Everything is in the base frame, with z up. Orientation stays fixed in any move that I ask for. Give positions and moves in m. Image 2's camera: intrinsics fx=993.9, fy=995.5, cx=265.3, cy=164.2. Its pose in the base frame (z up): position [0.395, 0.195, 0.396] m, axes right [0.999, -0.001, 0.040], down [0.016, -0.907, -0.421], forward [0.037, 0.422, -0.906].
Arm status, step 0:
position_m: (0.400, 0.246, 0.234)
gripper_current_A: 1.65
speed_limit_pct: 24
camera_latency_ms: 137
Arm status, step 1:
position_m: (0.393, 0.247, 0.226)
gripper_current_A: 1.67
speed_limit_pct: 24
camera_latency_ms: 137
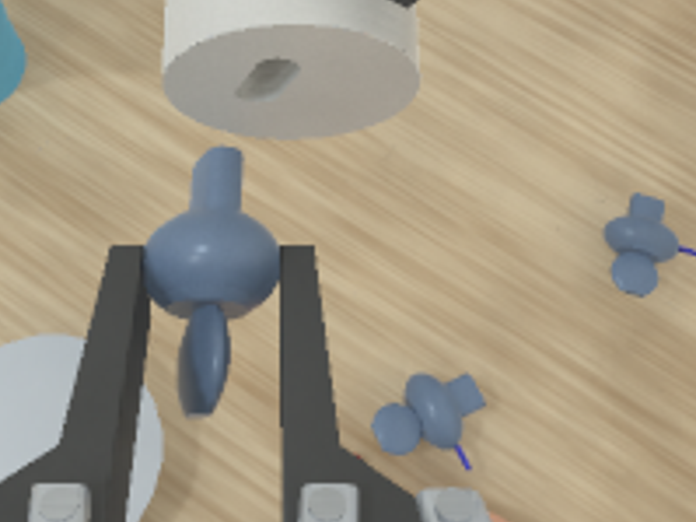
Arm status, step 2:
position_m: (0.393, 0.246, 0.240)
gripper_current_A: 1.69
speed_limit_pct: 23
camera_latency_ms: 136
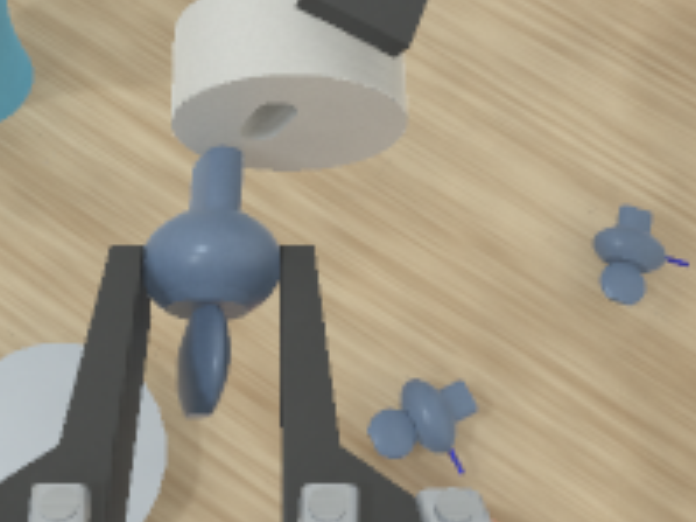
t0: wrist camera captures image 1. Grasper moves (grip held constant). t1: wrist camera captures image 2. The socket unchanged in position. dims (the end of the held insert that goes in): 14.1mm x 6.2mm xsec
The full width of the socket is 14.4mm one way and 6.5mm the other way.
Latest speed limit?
23%
